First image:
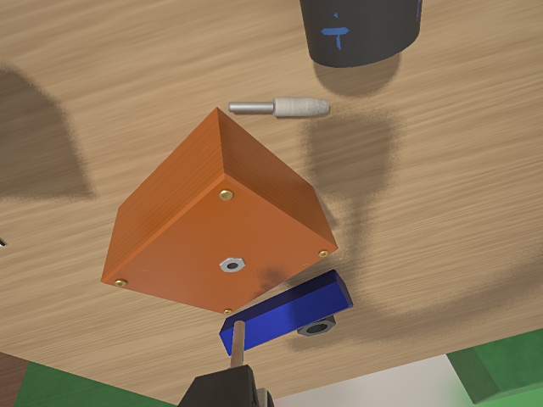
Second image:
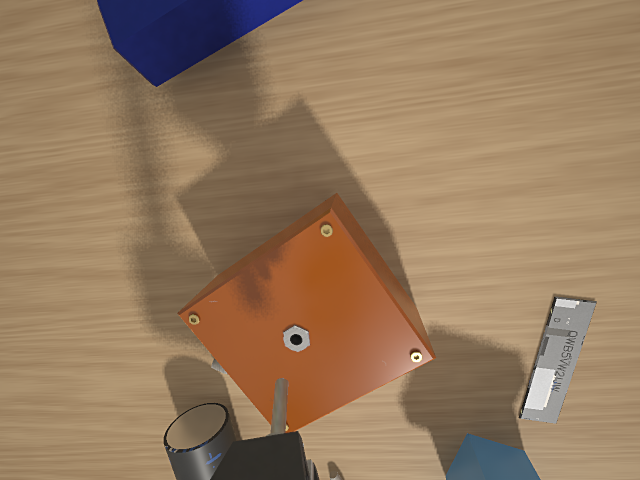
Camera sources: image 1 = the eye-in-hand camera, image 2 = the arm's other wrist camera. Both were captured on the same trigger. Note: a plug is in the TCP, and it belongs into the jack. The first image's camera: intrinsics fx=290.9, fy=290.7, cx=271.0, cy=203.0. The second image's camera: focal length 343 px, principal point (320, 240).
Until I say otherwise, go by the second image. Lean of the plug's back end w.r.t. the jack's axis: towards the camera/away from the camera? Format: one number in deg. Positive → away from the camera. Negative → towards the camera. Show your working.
Tip at (282, 380)
10 mm back along its center line: (279, 411)
If it were straight, that would be at (274, 404)
The difference has a component of 6.8 px away from the camera
At about 2.93 px/mm, that's 6.8 / 2.93 = 2.3 mm
Its back end leans asin(2.3 / 10) = 13° that way, so its tip points towards the camera
=> 13
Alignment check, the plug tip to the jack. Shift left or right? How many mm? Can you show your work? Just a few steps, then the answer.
Tip at (282, 380), jack at (296, 339)
Gap along the axis ≈ 24.0 mm
Pushed straight in, it lands at (295, 339)
Its miss has a component of 1.4 px left
Scale that way ≈ 2.67 px/mm
Offset = 1.4 / 2.67 = 0.5 mm
=> Right, 0.5 mm
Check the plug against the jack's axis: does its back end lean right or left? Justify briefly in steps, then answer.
Tip at (282, 380)
10 mm back along its center line: (279, 411)
If it were straight, that would be at (274, 404)
The difference has a component of 6.9 px right
At about 3.56 px/mm, that's 6.9 / 3.56 = 1.9 mm
Its back end leans asin(1.9 / 10) = 11° that way, so its tip points left
=> Right
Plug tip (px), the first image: (239, 322)
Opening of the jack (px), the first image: (232, 265)
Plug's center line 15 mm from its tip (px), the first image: (236, 363)
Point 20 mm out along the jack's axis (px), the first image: (237, 312)
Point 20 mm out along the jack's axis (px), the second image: (286, 373)
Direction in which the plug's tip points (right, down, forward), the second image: [-0.03, -0.52, 0.86]
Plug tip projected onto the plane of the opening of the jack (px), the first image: (233, 265)
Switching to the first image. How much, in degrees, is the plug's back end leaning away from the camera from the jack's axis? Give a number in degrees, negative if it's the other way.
-15
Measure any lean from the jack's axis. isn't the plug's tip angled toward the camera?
no
